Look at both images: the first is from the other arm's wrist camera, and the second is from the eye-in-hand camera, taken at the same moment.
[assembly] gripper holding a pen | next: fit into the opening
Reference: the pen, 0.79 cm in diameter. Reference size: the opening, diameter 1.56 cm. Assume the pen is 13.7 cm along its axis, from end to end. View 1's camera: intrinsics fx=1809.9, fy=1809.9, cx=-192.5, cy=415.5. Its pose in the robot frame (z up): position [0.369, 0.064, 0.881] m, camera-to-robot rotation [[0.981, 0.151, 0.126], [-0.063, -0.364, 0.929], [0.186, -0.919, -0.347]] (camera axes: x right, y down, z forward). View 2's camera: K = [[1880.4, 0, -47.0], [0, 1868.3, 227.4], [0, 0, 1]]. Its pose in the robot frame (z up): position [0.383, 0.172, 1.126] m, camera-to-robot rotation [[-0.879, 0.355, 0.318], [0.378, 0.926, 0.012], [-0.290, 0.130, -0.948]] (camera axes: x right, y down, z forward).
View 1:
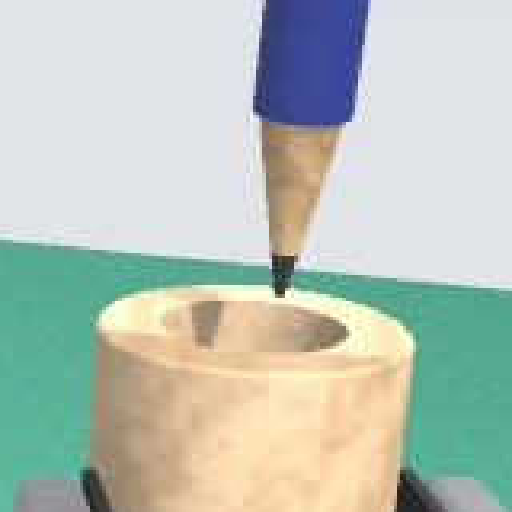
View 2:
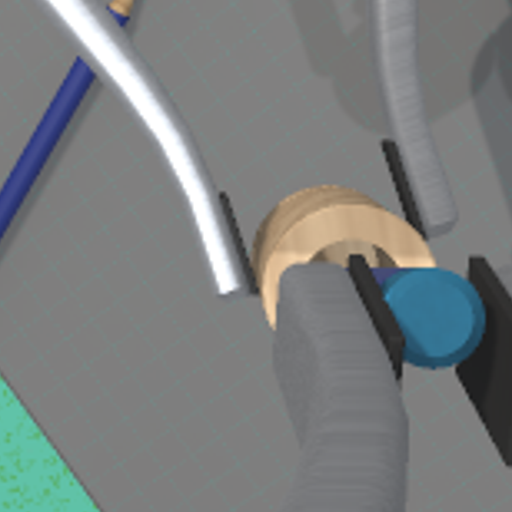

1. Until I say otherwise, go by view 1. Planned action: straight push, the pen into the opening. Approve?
Not yet. Tilt the pen's back end 6 degrees to the far side, pivoting on its leading end. Then slide it straight in.
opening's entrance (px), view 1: [252, 325]
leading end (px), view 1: [279, 295]
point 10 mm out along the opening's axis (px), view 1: [263, 210]
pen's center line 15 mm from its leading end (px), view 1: [301, 122]
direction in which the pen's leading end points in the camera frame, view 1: [0.00, 0.90, 0.44]
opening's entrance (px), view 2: [351, 290]
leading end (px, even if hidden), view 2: [340, 294]
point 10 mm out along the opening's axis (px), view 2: [357, 299]
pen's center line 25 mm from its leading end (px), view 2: [349, 296]
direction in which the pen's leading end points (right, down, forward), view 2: [0.15, 0.02, 0.99]
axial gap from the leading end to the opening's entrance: 2.8 mm
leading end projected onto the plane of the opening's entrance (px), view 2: [338, 292]
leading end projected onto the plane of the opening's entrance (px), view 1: [276, 327]

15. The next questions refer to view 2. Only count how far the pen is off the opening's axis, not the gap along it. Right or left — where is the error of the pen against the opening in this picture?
Left

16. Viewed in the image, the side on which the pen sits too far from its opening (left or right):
Left
